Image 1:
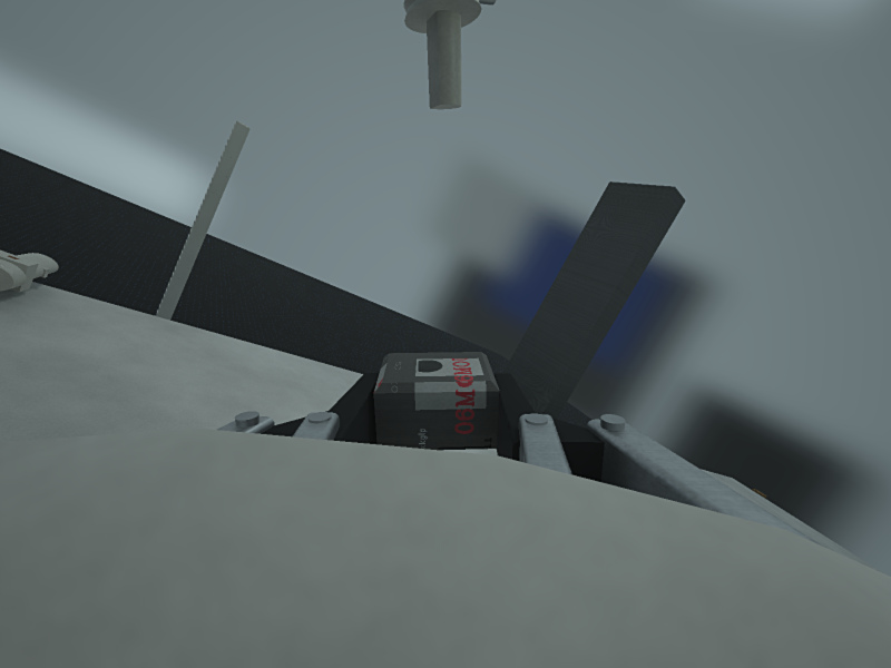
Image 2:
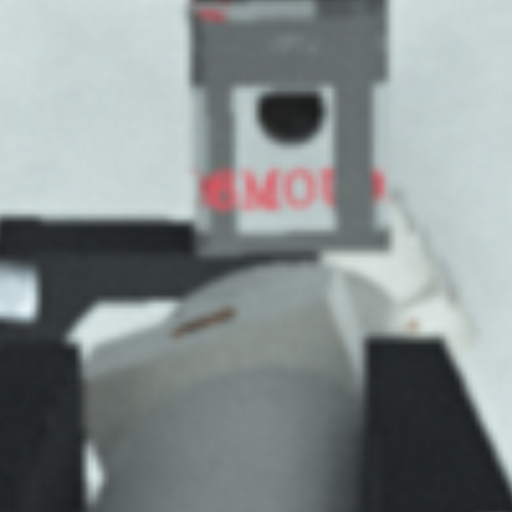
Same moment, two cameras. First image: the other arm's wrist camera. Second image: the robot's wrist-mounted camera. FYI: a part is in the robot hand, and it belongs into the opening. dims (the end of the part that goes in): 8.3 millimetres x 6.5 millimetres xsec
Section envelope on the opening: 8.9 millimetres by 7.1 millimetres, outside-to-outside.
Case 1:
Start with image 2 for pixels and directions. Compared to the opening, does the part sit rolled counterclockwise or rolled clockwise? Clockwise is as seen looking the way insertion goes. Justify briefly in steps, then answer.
Across its tip, its midline runs from [246, 319] to [329, 291]
Matched to the opening, that would run from [244, 305] to [331, 305]
So it's rolled about 19° counterclockwise
=> Counterclockwise
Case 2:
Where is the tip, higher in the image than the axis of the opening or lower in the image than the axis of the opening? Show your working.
Tip at [287, 305], opening at [290, 111]
Gap along the axis ≈ 65.4 mm
Pushed straight in, it lands at [293, 151]
Its miss has a component of 39.6 px toward the bottom of the picture
Scale that way ≈ 7.87 px/mm
Offset = 39.6 / 7.87 = 5.0 mm
=> Lower
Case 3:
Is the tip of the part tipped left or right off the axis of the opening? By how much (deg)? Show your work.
Tip at [287, 305]
30 mm back along its center line: [254, 414]
If it were straight, that would be at [283, 426]
The difference has a component of 29.1 px left
At about 13.7 px/mm, that's 29.1 / 13.7 = 2.1 mm
Its rear end leans asin(2.1 / 30) = 4° that way, so its tip points right
=> 4° right
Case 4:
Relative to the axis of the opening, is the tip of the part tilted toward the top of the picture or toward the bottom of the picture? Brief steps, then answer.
Tip at [287, 305]
30 mm back along its center line: [254, 414]
If it were straight, that would be at [283, 426]
The difference has a component of 10.7 px toward the top of the picture
At about 12.95 px/mm, that's 10.7 / 12.95 = 0.8 mm
Its rear end leans asin(0.8 / 30) = 2° that way, so its tip points toward the bottom of the picture
=> Down
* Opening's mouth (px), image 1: [427, 365]
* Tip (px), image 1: [444, 107]
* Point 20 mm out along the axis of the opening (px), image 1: [425, 297]
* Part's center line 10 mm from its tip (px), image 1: [442, 55]
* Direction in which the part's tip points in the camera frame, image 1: [0.03, 0.92, 0.39]
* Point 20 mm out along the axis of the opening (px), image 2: [289, 144]
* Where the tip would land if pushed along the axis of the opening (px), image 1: [444, 365]
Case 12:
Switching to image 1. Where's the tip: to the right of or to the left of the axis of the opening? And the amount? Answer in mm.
5.0 mm right
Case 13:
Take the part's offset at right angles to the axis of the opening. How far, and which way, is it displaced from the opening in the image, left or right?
5.0 mm right
